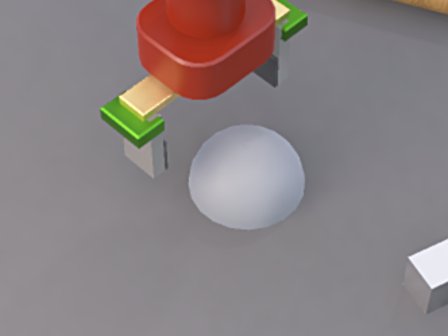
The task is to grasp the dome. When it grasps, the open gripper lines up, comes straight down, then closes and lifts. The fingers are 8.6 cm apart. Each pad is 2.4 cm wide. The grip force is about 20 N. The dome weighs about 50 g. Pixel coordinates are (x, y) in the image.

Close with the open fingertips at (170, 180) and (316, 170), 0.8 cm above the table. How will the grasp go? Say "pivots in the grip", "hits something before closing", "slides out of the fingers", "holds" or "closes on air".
holds
